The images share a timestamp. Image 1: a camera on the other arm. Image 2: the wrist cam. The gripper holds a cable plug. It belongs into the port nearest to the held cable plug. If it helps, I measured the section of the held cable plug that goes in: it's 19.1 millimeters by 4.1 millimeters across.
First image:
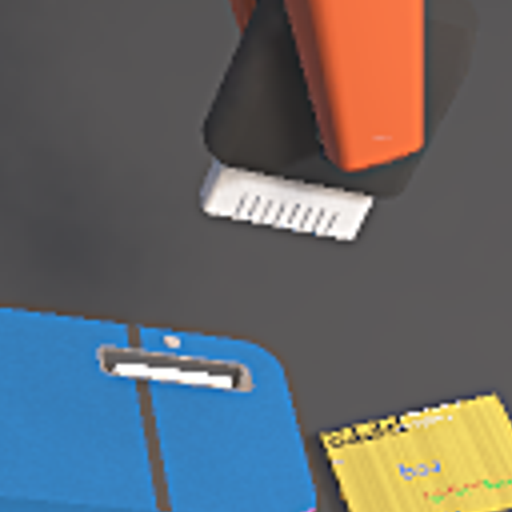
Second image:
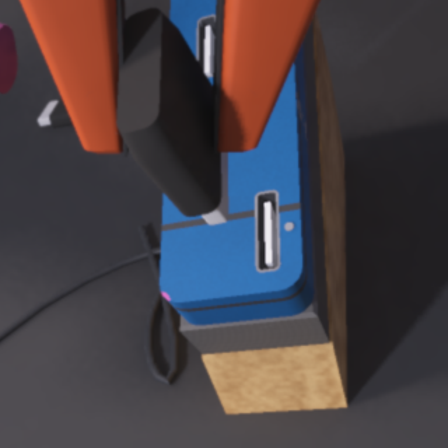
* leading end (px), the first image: [276, 216]
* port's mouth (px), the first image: [176, 369]
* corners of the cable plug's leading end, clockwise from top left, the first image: [198, 190], [347, 218], [353, 241], [203, 213]
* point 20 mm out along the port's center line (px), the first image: [223, 249]
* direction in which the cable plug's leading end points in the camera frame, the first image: [-0.39, 0.68, 0.62]
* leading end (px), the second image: [218, 179]
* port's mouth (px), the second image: [267, 230]
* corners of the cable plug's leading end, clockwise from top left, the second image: [208, 138], [228, 133], [229, 222], [208, 226]
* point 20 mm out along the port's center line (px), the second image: [244, 183]
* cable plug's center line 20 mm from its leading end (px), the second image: [175, 118]
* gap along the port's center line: 28.2 mm
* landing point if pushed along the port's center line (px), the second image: [254, 246]
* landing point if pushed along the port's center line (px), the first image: [206, 388]
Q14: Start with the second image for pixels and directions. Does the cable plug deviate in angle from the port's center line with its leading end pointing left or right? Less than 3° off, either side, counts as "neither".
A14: right
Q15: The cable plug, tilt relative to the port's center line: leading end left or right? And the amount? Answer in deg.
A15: right, 4.4°
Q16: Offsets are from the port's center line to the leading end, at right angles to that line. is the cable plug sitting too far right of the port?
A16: no
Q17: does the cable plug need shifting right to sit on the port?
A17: yes
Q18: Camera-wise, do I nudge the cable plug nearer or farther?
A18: farther
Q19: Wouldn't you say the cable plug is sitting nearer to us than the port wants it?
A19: Yes
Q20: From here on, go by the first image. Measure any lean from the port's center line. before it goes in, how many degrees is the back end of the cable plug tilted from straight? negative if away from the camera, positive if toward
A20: +3.2°
